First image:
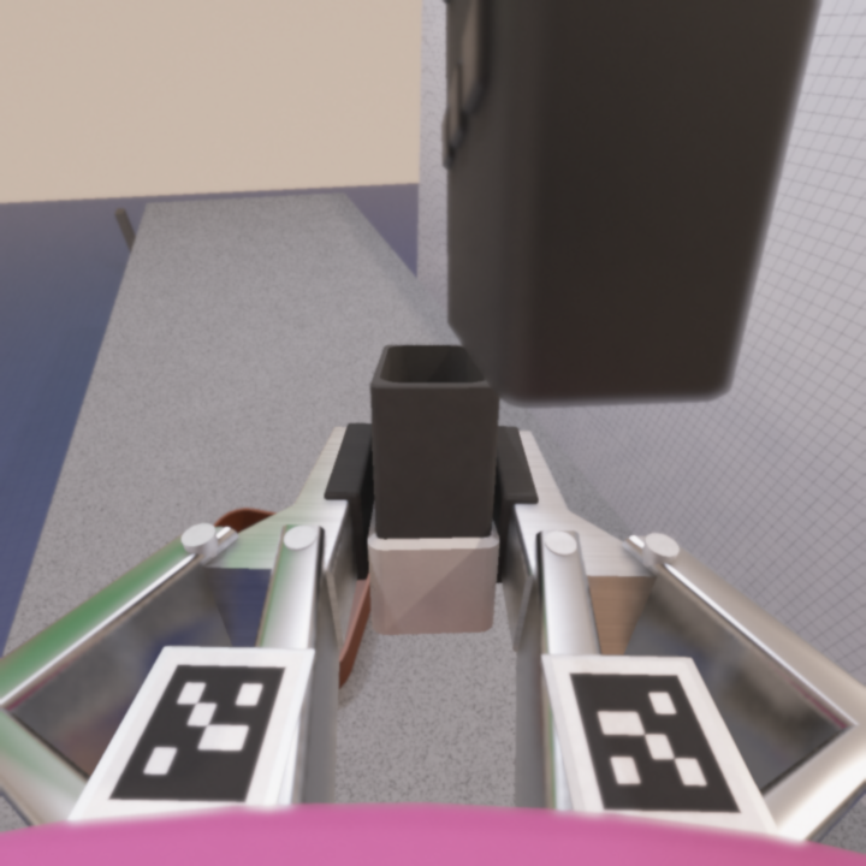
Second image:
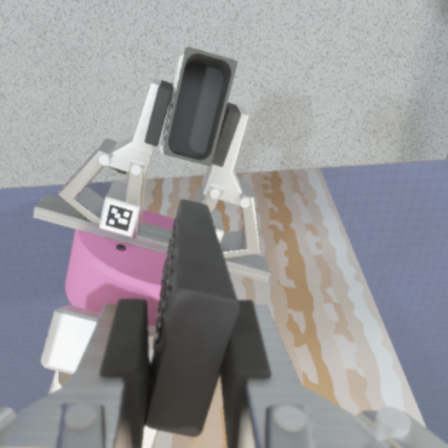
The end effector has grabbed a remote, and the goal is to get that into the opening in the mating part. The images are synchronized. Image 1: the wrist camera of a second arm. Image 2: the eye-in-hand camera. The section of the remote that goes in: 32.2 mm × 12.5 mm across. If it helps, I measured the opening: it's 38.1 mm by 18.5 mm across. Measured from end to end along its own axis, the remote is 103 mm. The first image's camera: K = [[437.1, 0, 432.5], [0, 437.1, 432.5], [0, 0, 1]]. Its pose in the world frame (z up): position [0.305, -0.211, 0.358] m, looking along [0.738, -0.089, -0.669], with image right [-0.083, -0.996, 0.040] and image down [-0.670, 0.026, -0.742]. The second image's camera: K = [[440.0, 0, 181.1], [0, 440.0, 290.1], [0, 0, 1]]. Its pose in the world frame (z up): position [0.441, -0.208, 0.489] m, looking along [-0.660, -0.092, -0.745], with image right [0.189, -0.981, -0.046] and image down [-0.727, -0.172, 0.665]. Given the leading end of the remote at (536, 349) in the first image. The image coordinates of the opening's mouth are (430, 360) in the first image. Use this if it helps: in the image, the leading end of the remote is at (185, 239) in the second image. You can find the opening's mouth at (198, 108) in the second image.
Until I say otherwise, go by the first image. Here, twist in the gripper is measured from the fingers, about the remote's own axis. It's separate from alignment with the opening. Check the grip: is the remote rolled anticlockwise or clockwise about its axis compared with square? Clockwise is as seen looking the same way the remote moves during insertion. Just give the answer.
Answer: clockwise
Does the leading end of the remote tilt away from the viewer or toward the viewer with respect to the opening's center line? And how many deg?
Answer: 1° away
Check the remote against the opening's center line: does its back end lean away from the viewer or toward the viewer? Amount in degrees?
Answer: 1° toward
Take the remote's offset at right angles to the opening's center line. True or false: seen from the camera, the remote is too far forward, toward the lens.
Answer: True
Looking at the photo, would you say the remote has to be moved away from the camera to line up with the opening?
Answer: Yes
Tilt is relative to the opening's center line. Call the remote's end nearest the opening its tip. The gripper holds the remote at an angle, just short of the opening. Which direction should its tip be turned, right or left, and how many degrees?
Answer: Left, 2 degrees
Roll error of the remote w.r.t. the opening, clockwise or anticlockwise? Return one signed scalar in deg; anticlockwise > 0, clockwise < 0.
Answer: 1
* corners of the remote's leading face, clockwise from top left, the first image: (451, 326), (547, 323), (728, 400), (509, 408)
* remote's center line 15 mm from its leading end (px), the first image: (550, 140)
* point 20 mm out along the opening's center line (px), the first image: (431, 252)
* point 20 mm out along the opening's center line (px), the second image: (202, 106)
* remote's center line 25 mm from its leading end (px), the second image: (186, 256)
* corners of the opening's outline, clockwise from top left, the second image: (188, 50), (234, 63), (208, 162), (165, 151)
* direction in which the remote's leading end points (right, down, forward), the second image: [0.00, -0.36, 0.93]
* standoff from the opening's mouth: 11 mm
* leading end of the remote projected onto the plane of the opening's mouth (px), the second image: (184, 233)
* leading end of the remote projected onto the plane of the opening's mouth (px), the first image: (525, 463)
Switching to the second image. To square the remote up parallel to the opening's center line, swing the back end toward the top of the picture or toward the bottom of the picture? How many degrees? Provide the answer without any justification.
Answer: 1° up
